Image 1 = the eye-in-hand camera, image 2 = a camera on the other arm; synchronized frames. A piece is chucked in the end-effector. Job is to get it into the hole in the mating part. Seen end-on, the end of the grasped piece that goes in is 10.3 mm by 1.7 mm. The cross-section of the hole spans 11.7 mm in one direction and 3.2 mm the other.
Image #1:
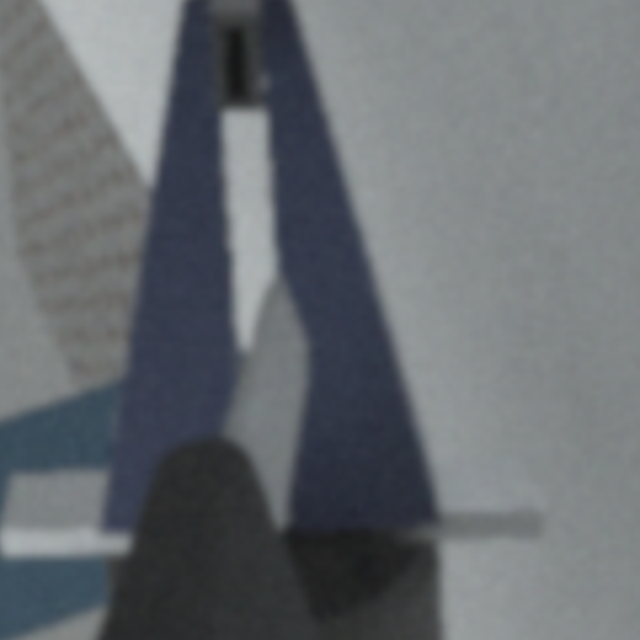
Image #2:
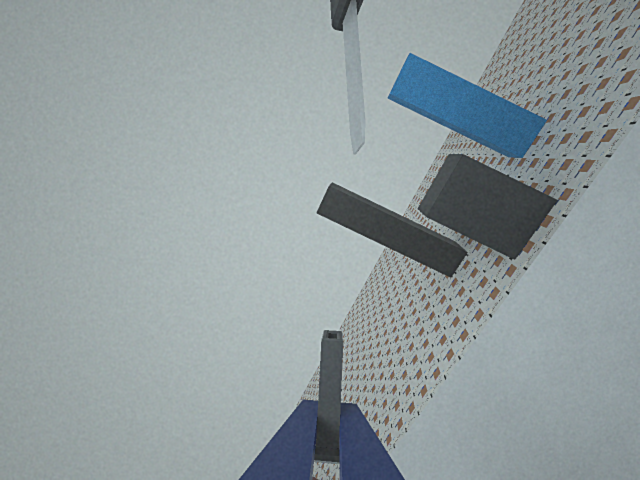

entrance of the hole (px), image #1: (236, 63)
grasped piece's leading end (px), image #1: (290, 310)
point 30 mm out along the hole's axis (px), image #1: (235, 123)
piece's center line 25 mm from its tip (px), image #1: (271, 397)
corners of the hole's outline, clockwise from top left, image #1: (224, 27), (245, 26), (249, 98), (228, 99)
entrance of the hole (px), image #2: (332, 334)
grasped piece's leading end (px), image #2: (358, 148)
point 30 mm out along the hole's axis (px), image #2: (336, 252)
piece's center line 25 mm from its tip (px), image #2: (354, 84)
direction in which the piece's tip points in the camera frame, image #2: [0.04, 0.98, -0.18]
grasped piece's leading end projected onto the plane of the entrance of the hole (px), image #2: (350, 342)
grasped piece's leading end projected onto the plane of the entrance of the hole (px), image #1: (279, 131)

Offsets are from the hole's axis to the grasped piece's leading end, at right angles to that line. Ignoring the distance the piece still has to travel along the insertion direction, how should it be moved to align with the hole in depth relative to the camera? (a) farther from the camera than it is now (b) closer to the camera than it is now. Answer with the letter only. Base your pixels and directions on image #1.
b

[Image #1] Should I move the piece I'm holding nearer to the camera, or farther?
I should move it nearer.

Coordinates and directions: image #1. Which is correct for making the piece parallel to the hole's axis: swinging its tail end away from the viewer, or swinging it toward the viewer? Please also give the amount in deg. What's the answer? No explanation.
4.0° away

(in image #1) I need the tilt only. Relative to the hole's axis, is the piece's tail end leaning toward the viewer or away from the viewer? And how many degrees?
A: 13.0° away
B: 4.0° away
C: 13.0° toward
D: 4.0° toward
D

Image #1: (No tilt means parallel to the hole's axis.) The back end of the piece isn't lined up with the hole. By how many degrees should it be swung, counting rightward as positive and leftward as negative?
+5.9°

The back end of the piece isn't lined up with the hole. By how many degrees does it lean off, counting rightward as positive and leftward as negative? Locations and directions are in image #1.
-5.9°

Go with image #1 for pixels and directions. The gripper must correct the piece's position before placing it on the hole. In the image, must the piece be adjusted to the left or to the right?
To the left

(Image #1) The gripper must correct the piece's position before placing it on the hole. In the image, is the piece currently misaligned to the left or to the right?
To the right

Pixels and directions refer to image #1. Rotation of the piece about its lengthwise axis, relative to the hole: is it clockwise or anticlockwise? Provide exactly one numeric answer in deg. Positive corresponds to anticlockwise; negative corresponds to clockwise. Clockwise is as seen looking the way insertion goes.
+17.5

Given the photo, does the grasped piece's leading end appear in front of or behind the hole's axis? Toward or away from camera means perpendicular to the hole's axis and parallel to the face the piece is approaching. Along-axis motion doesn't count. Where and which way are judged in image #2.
in front

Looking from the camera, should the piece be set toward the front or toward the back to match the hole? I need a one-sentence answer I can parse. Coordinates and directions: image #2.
It should be set toward the back.

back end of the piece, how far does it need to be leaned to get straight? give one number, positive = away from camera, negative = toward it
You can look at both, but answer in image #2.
-4.0°

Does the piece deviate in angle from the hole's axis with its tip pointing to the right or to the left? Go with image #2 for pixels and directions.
right

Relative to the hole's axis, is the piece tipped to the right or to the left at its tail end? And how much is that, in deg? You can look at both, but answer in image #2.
5.9° left
